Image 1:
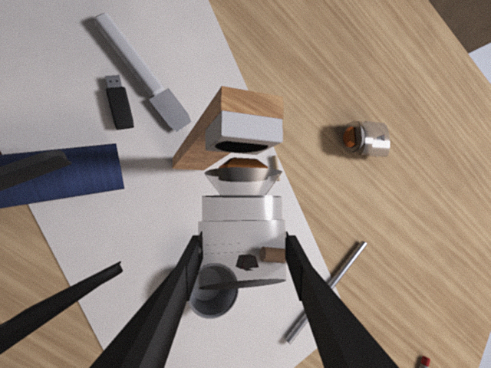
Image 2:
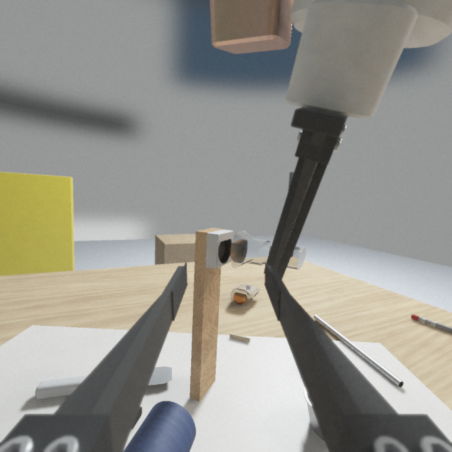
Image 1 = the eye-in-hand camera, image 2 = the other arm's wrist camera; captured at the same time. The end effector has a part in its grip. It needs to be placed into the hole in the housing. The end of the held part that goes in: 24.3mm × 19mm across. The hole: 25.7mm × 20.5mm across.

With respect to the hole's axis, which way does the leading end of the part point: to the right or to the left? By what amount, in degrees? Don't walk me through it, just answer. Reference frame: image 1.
1° left

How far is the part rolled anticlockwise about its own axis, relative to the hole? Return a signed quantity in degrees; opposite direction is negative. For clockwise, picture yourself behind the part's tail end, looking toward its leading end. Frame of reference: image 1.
2

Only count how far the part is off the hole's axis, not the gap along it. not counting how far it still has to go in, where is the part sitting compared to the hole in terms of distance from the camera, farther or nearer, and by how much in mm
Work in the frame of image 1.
nearer, 1.8 mm

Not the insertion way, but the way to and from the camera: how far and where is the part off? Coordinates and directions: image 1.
1.8 mm too close to the camera

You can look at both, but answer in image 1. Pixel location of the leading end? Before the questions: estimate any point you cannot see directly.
(242, 159)

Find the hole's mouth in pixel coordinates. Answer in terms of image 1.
(241, 146)

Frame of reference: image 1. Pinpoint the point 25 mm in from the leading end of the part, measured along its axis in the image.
(243, 210)

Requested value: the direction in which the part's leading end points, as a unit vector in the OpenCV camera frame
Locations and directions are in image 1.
[-0.01, -0.99, 0.10]

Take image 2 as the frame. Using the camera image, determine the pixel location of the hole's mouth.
(225, 248)

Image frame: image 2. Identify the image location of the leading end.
(232, 247)

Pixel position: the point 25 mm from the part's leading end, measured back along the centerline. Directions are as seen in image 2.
(259, 251)

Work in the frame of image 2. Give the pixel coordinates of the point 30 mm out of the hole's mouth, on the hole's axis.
(257, 253)

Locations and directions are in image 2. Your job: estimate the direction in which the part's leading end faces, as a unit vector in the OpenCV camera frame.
[-0.90, -0.10, 0.43]

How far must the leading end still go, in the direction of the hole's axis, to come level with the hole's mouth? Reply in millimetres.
6.8 mm

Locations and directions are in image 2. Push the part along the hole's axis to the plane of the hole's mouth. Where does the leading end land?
(225, 246)

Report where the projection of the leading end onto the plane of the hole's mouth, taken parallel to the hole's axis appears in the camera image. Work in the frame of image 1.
(242, 145)
